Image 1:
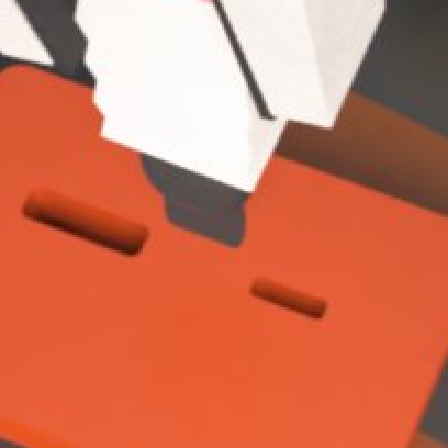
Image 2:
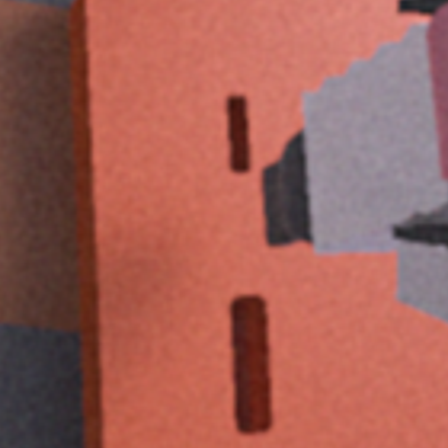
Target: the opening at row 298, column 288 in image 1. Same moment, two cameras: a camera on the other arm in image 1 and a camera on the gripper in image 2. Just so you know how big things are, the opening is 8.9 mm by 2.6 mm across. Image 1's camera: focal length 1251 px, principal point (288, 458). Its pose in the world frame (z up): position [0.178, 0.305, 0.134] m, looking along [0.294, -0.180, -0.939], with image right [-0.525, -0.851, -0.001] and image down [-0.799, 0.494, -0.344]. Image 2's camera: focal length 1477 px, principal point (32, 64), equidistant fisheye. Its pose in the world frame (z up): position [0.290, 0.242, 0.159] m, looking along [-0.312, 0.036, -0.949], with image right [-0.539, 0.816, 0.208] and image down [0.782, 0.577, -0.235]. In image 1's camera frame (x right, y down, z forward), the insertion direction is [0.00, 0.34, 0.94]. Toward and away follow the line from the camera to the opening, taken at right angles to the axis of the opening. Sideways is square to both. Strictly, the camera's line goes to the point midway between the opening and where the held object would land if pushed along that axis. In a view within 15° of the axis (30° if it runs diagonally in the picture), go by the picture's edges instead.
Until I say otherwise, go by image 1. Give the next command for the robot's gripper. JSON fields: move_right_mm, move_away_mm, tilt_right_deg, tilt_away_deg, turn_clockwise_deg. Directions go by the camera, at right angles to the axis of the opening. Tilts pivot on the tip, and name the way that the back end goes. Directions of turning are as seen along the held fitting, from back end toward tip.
{"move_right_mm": 8.5, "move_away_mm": -4.4, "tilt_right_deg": -1, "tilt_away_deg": 2, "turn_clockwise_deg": 0}
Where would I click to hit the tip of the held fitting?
(206, 227)
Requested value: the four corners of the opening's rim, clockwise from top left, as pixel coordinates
(256, 274), (329, 302), (320, 321), (247, 294)
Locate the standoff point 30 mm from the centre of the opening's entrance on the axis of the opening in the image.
(288, 143)
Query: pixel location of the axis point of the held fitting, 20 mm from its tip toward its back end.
(195, 120)
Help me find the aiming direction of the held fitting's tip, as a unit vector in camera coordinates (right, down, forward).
[-0.01, 0.32, 0.95]
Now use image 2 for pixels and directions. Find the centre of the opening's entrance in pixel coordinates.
(238, 133)
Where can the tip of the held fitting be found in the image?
(272, 207)
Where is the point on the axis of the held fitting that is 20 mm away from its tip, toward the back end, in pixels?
(355, 170)
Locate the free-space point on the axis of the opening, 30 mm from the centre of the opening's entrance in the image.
(348, 70)
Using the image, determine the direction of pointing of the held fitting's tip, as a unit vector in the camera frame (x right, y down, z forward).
[-0.23, 0.26, 0.94]
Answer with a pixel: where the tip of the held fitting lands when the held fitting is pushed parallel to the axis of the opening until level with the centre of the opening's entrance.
(243, 219)
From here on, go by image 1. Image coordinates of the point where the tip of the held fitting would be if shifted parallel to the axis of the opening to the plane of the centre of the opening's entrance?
(211, 268)
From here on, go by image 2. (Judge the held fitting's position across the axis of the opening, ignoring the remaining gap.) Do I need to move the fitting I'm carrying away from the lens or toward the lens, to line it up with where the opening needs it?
I need to move it away from the lens.
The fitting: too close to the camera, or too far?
Too close
